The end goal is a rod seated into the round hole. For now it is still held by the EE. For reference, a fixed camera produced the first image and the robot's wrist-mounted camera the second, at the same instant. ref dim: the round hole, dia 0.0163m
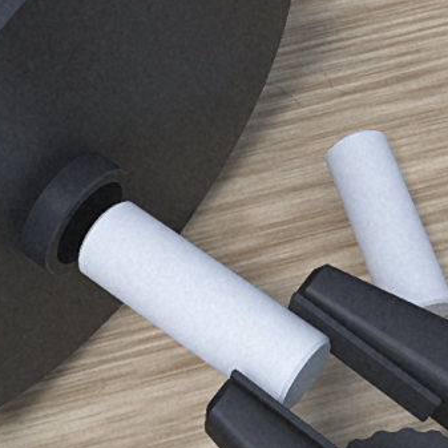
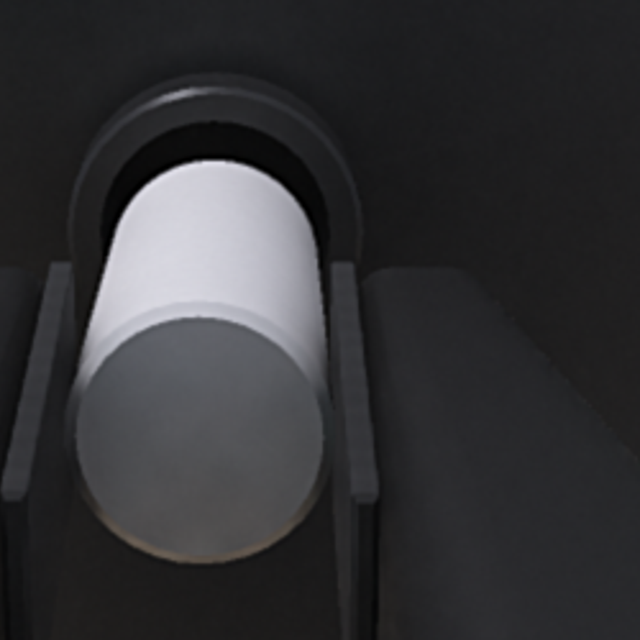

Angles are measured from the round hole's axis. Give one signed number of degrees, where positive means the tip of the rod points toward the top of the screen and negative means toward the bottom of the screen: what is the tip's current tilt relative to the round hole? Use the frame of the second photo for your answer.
-3

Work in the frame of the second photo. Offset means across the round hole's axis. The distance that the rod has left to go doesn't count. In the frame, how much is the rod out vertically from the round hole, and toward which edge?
1.1 mm, toward the bottom edge

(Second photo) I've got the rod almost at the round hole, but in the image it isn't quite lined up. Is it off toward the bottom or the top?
bottom

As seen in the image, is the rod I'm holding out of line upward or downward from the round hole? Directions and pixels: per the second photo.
downward
